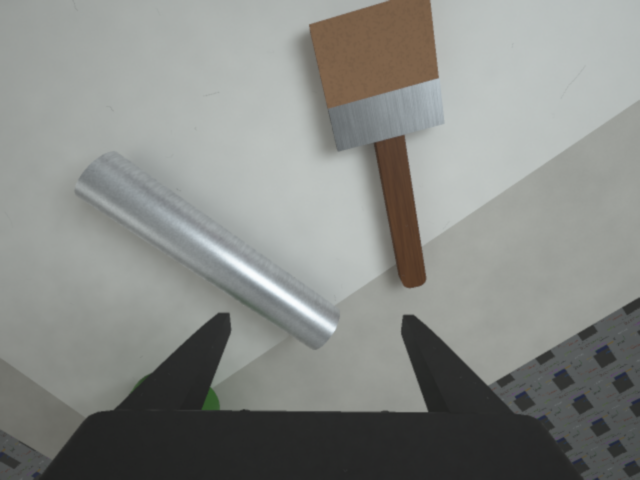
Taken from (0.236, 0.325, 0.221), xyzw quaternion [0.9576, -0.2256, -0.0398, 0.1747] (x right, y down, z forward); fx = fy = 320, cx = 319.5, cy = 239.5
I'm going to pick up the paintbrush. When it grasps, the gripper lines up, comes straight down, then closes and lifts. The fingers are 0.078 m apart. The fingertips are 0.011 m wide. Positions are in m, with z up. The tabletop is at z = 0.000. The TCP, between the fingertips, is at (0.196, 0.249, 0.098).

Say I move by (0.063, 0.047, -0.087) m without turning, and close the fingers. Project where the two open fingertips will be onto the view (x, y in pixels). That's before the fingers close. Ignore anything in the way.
(311, 146) and (434, 148)

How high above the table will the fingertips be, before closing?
0.011 m

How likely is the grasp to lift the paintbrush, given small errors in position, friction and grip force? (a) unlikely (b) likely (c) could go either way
c

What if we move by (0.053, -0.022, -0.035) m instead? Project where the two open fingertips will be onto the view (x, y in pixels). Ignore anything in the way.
(350, 277) and (490, 279)

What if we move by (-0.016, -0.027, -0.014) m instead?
(239, 356) and (386, 357)

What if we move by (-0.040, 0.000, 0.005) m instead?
(154, 360) and (323, 362)

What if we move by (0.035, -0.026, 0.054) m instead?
(329, 448) and (583, 450)

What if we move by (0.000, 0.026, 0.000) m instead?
(198, 276) and (380, 278)

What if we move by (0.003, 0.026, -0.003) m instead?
(206, 269) and (384, 272)

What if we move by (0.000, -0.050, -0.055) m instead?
(292, 329) and (409, 330)
